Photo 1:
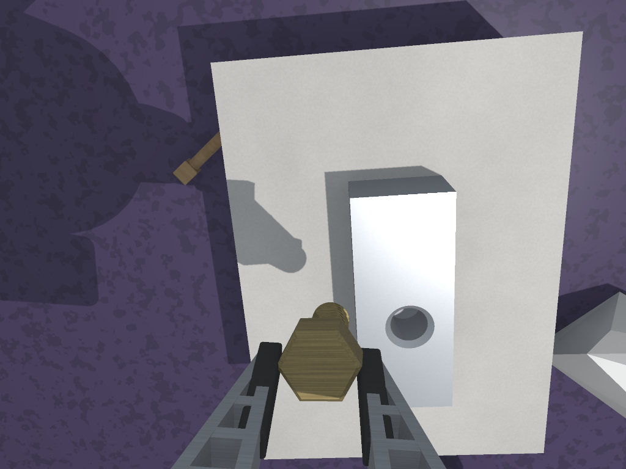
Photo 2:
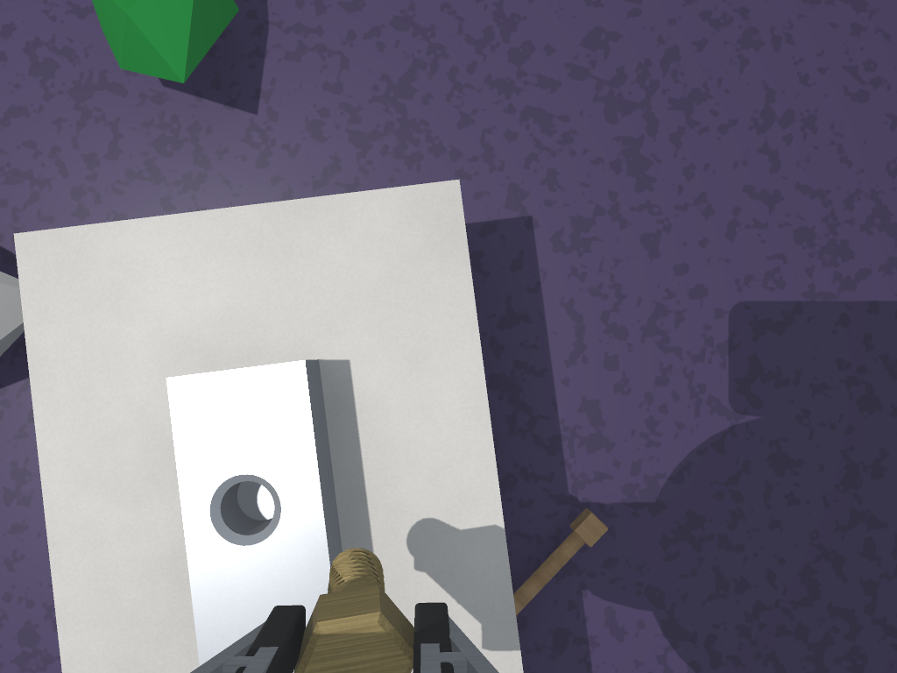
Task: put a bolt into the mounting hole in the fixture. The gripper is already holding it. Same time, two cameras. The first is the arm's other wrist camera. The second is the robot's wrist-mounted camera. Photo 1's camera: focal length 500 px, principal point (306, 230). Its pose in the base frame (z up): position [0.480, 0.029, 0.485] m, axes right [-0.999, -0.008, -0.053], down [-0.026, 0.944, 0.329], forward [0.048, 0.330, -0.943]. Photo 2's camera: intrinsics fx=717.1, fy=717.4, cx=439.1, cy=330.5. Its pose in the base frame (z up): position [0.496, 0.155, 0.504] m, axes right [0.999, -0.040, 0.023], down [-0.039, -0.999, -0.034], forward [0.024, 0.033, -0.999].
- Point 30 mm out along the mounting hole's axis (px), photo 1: (424, 378)
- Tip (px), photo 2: (356, 572)
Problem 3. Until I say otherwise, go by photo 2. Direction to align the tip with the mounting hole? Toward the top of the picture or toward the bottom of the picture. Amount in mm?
10.2 mm up
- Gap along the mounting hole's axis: 16.4 mm
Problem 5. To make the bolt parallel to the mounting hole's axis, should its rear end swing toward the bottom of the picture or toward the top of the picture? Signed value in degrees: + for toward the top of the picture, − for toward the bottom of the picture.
10
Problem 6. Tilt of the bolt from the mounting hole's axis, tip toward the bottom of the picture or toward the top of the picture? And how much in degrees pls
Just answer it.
10° up
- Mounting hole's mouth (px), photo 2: (245, 509)
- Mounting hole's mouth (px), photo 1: (409, 327)
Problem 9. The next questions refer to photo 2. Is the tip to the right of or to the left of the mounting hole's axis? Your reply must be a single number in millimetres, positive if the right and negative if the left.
28.5
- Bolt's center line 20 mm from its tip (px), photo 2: (356, 620)
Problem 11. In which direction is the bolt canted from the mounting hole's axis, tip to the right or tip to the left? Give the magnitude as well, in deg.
5° left
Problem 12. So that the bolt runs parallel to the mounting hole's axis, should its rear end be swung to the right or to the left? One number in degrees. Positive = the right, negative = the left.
-5
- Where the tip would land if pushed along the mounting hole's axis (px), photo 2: (362, 551)
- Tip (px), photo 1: (330, 319)
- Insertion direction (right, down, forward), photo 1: [0.05, -0.33, 0.94]
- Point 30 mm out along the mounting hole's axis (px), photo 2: (208, 542)
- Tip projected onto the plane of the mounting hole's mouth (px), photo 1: (331, 295)
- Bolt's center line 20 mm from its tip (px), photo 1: (324, 343)
